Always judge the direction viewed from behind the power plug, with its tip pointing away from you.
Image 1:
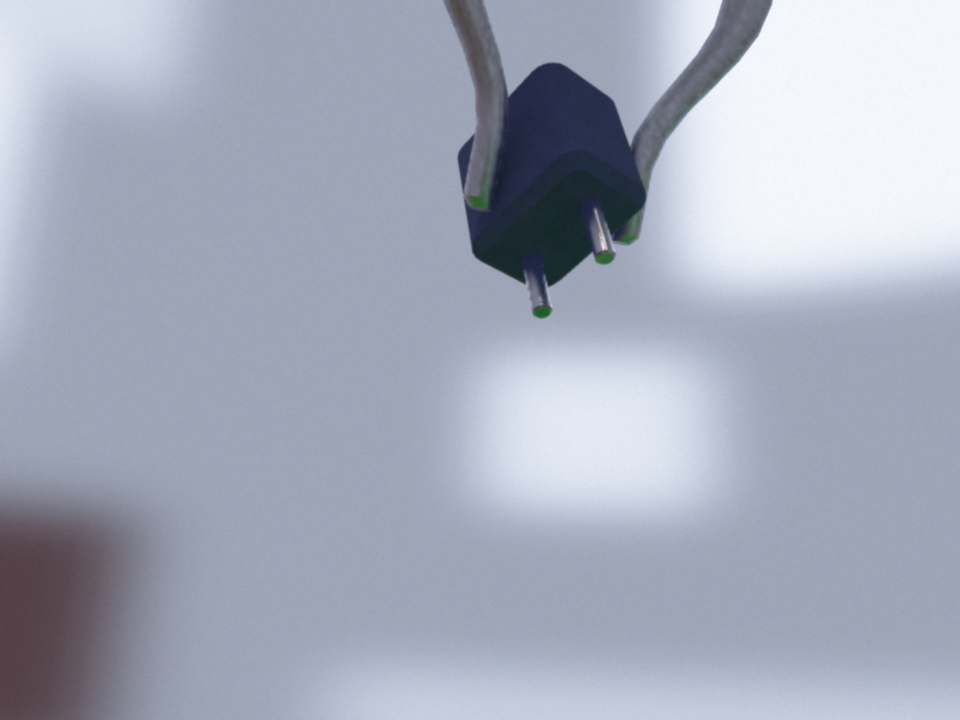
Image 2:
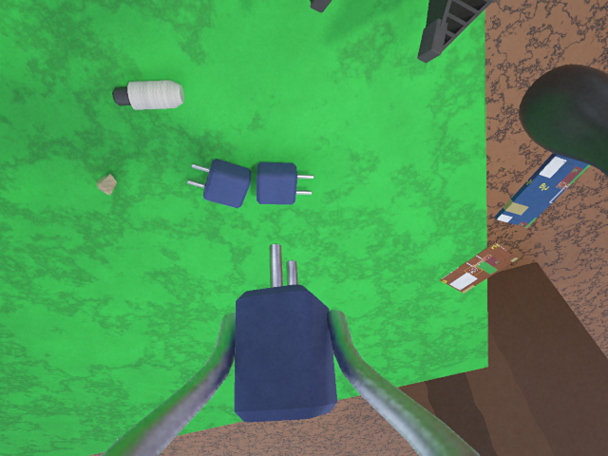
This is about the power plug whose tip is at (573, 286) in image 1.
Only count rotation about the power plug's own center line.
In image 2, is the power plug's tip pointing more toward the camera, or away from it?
Away
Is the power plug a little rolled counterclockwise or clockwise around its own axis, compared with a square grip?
Counterclockwise
